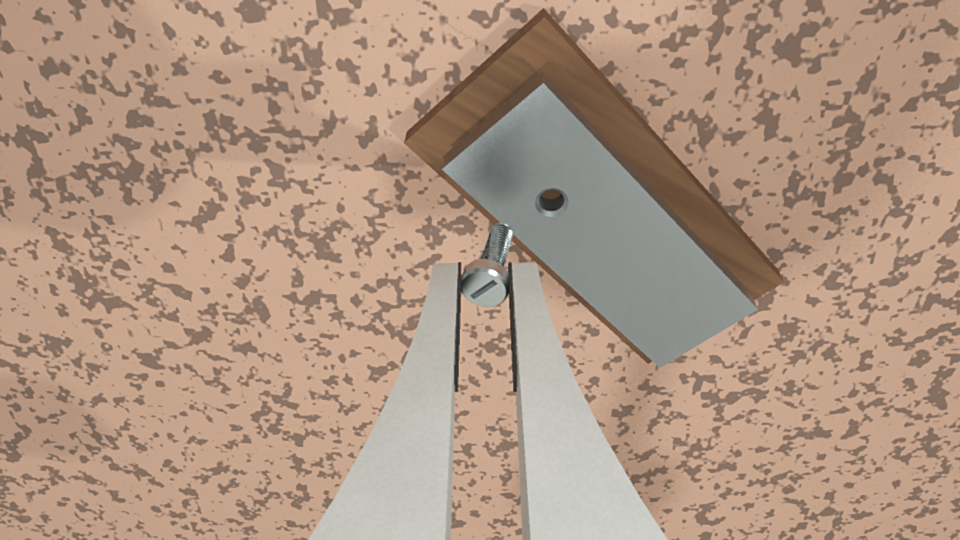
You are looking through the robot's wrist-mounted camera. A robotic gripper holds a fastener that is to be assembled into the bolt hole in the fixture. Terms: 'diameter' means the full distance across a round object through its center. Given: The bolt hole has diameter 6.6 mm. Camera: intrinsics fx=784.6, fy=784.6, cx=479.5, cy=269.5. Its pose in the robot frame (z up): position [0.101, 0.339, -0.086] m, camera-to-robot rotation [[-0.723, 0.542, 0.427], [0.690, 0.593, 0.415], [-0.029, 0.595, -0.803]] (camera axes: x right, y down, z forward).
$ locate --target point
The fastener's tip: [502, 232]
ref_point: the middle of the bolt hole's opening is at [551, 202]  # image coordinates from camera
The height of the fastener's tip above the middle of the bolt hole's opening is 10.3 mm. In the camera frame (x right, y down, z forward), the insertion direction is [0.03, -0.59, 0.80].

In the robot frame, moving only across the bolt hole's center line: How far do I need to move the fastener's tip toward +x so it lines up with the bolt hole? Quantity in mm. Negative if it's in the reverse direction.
-11
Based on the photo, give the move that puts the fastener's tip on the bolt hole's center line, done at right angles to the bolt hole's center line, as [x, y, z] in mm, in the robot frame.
[-10.9, 7.0, 0.0]
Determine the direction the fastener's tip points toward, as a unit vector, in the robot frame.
[-0.15, 0.10, -0.98]
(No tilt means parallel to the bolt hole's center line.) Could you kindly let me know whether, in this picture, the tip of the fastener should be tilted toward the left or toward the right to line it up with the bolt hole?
The tip should be tilted toward the left.
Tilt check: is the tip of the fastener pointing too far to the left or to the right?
right
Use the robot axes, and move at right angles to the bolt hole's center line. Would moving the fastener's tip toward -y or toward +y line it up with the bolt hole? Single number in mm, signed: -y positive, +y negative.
-7
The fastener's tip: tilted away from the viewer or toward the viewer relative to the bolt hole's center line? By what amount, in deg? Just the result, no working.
toward, 0.9°
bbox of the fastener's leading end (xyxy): [490, 222, 513, 241]
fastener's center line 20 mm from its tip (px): [486, 281]
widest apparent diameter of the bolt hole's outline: 26 px
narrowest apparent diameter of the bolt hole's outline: 22 px
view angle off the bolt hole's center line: 31.7°
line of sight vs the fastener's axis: 36.5°
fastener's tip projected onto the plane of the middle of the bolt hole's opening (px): [502, 210]
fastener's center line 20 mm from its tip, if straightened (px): [501, 281]
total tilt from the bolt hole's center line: 10.3°
